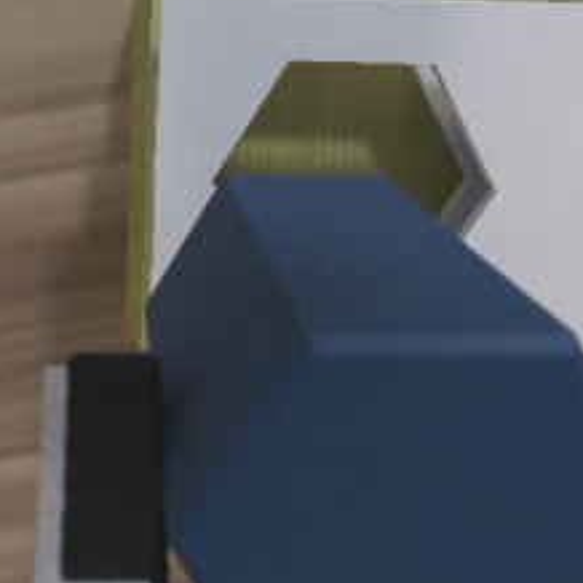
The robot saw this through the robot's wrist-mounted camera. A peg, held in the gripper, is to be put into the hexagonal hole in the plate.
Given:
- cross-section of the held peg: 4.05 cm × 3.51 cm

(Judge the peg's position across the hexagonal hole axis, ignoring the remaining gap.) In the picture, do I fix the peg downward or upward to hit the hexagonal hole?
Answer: Fix it upward in the picture.

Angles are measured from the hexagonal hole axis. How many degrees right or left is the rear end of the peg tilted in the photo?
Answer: 3° right.

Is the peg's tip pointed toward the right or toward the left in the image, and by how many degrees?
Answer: Toward the left, 3°

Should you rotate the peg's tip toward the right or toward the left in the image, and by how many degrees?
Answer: Toward the right, 3°

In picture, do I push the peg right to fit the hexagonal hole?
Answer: Yes

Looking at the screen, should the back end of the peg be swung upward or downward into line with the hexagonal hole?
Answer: upward

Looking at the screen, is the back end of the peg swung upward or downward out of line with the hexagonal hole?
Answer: downward
